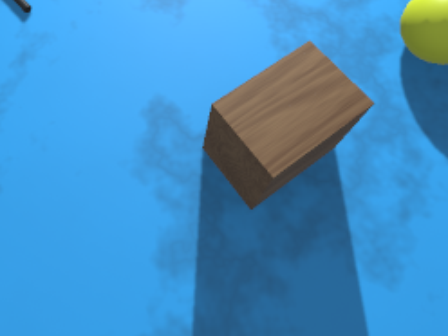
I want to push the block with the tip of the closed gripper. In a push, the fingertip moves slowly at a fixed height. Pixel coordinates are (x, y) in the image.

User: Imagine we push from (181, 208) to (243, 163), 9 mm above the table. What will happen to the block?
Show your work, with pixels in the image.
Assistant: In the image, it goes mostly right.
The center of mass is at (279, 127). Projected to the push's height, it's at (271, 141).
The push's line passes through the center of mass.
Pushing right, through the center of mass, slides it with almost no turn.
Answer: It slides along with almost no turn.
